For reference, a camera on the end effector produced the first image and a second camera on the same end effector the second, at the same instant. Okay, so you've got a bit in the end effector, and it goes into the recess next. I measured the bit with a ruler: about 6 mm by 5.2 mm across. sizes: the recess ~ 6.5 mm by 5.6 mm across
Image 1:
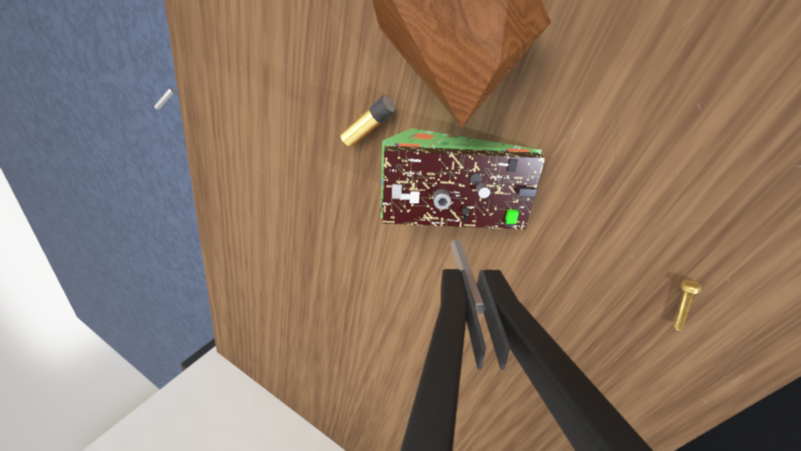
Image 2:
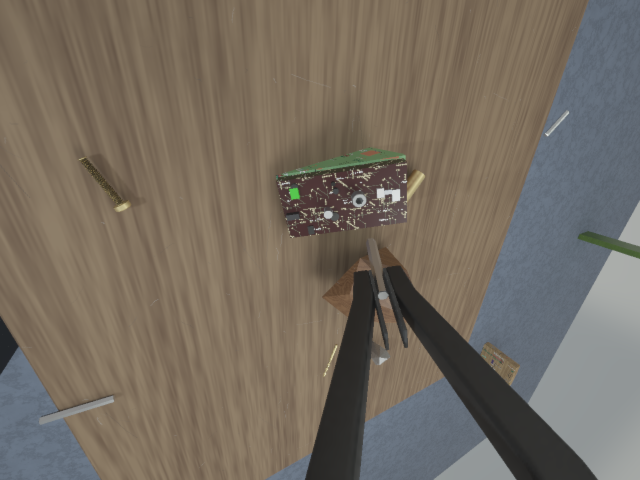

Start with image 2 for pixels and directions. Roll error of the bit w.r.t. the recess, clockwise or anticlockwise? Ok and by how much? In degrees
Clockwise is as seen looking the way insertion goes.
Can't tell exactly from this view: probably between 13° clockwise and 15° anticlockwise. I'd look again from closer, or from another side.
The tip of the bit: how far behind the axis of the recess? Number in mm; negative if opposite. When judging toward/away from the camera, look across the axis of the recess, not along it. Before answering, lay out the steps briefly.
Image 2: tip at [370, 241], recess at [359, 200]
Image 1: tip at [455, 243], recess at [442, 202]
Let g be the gap along the axis, d the offset away from image 2's camera, and s the offset to the right in image 2
s ≈ -0.7 mm
In image 2 it looks 25.3 mm out along the axis: 0.41 g + 0.91 d = 25.3
In image 1 it looks 21.3 mm out along the axis: 0.45 g - 0.89 d - 0.13 s = 21.3
Solving: g = 54.0 mm, d = 3.5 mm
Answer: 3.5
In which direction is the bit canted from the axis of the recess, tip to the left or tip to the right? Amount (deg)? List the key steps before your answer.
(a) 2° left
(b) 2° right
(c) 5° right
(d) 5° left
Tip at [370, 241]
30 mm back along its center line: [378, 273]
If it were straight, that would be at [380, 273]
The difference has a component of 2.4 px to the left
At about 2.02 px/mm, that's 2.4 / 2.02 = 1.2 mm
Its back end leans asin(1.2 / 30) = 2° that way, so its tip points to the right
Answer: b
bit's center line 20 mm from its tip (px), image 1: [464, 268]
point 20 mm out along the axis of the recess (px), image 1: [446, 216]
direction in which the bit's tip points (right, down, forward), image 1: [-0.04, -0.49, 0.87]
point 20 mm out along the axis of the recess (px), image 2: [362, 212]
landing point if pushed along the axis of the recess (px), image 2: [359, 204]
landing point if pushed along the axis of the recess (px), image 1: [443, 197]
